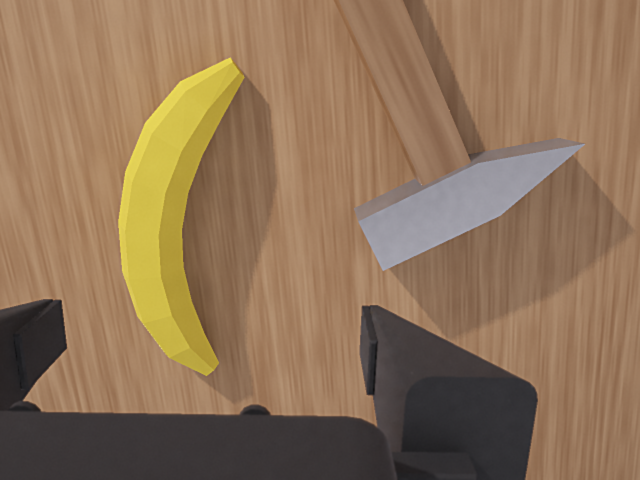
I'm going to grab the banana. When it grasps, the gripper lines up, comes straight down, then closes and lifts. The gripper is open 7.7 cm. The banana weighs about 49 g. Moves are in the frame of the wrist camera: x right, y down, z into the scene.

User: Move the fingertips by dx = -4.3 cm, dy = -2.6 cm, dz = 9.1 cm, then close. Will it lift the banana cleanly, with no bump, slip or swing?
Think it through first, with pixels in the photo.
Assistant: Open fingertips: (66, 230) and (245, 234)
Their height above the table: 0.8 cm
Way in: clear.
The fingers overlap it by 1.5 cm from their tips.
Width at the pads: 2.7 cm
Once gripped, the pads press on it about 5° from head-on.
Weight: about 49 g
Center of mass: (167, 227), 0.7 cm horizontally from the middle of where it's gripped
The pads can hold that.
Answer: Yes

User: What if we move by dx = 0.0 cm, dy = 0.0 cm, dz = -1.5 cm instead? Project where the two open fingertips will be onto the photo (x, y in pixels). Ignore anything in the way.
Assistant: (33, 334) and (365, 340)

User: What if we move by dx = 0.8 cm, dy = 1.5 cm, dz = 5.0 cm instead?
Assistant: (155, 344) and (372, 347)

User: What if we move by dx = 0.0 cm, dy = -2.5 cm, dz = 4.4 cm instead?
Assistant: (125, 230) and (350, 235)

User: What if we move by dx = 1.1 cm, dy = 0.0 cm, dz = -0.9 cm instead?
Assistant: (91, 329) and (405, 335)
